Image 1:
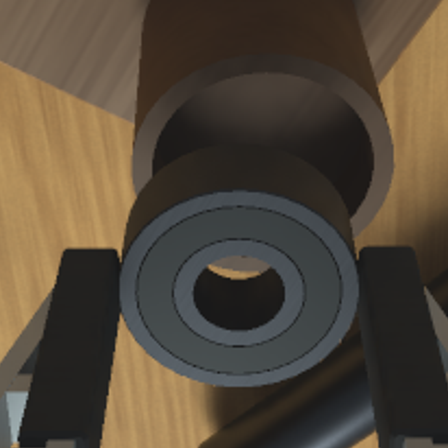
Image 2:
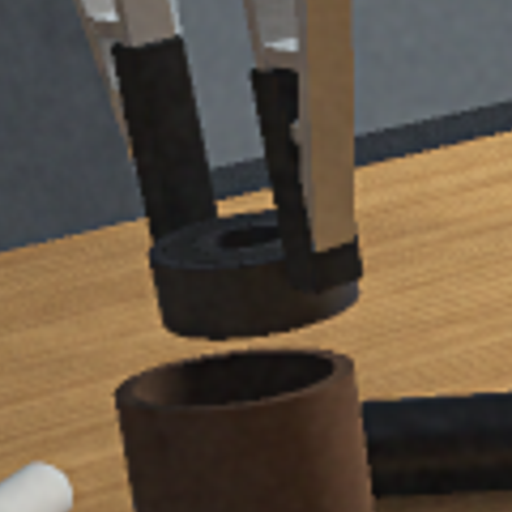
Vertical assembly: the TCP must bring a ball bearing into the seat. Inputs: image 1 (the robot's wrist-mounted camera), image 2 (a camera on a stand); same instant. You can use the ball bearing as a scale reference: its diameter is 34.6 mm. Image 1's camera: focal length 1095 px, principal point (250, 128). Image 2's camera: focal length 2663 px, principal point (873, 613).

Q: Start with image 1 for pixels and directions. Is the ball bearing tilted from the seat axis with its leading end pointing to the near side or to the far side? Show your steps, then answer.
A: Leading end at (238, 243)
10 mm back along its center line: (239, 282)
If it were straight, that would be at (241, 286)
The difference has a component of 4.1 px to the near side
At about 5.35 px/mm, that's 4.1 / 5.35 = 0.8 mm
Its back end leans asin(0.8 / 10) = 5° that way, so its leading end points to the far side
Final answer: Far side

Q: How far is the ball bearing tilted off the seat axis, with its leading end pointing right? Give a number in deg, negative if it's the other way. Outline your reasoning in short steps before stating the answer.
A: Leading end at (238, 243)
10 mm back along its center line: (239, 282)
If it were straight, that would be at (241, 286)
The difference has a component of 2.1 px left
At about 6.92 px/mm, that's 2.1 / 6.92 = 0.3 mm
Its back end leans asin(0.3 / 10) = 2° that way, so its leading end points right
Final answer: 2

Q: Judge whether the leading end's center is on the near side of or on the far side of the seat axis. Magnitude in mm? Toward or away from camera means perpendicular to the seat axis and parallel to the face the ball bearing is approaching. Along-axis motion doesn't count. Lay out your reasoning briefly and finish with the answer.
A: Image 1: leading end at (238, 243), seat at (263, 170)
Image 2: leading end at (261, 307), seat at (235, 378)
Let g be the gap along the axis, d the offset away from image 1's camera, and s the offset to the right in image 1
s ≈ -4.7 mm
In image 1 it looks 10.6 mm out along the axis: 0.57 g + 0.82 d + 0.02 s = 10.6
In image 2 it looks 11.7 mm out along the axis: 0.97 g + 0.14 d + 0.2 s = 11.7
Solving: g = 12.4 mm, d = 4.4 mm
Final answer: Far side, 4.4 mm
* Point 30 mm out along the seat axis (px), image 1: (275, 295)
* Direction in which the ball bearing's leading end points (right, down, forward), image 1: [-0.01, -0.47, 0.88]
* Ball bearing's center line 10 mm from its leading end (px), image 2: (251, 252)
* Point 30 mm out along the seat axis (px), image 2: (209, 211)
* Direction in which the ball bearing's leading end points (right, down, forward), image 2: [0.09, 0.90, 0.42]
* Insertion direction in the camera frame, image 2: [0.06, 0.93, 0.35]
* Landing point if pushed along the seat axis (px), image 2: (271, 375)
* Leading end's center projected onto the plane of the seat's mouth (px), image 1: (235, 195)
